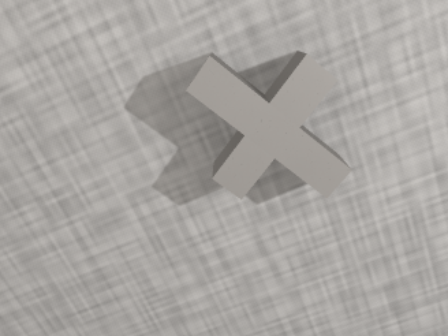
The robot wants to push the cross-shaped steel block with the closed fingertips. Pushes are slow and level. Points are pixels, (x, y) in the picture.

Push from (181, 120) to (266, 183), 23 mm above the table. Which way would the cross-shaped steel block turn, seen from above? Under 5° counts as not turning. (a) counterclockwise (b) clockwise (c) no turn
a
